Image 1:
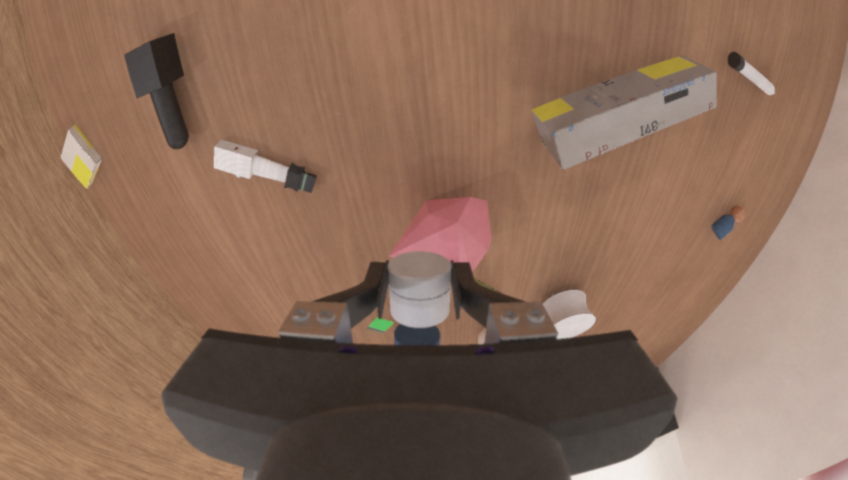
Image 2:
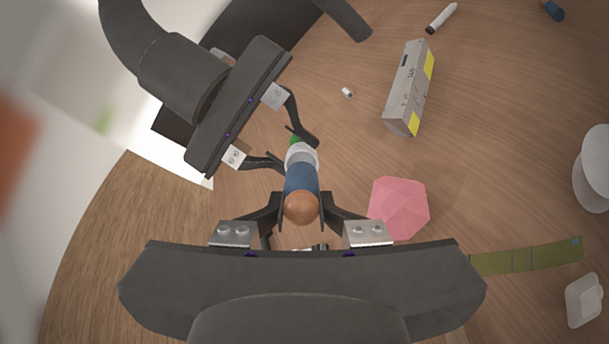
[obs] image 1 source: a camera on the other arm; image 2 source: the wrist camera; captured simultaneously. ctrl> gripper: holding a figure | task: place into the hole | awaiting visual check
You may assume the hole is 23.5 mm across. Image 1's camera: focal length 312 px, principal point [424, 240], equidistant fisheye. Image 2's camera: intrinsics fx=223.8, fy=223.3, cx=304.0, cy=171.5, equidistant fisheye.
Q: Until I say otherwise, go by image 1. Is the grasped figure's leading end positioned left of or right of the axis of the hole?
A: left
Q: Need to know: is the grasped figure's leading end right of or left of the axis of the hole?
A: left
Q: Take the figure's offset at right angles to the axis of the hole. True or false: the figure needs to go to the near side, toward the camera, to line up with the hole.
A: True
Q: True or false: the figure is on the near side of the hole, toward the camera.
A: False
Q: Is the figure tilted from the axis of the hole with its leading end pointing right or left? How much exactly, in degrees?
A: 3° right
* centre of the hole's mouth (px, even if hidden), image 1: [420, 309]
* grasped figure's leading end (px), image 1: [417, 333]
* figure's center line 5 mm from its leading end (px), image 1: [416, 340]
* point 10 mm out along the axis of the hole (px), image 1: [420, 326]
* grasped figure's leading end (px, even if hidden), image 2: [301, 175]
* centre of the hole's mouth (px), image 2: [301, 165]
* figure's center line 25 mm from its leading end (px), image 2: [301, 193]
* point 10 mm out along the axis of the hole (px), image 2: [301, 170]
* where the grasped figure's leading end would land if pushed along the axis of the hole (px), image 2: [301, 168]
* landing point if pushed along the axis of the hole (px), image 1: [416, 308]
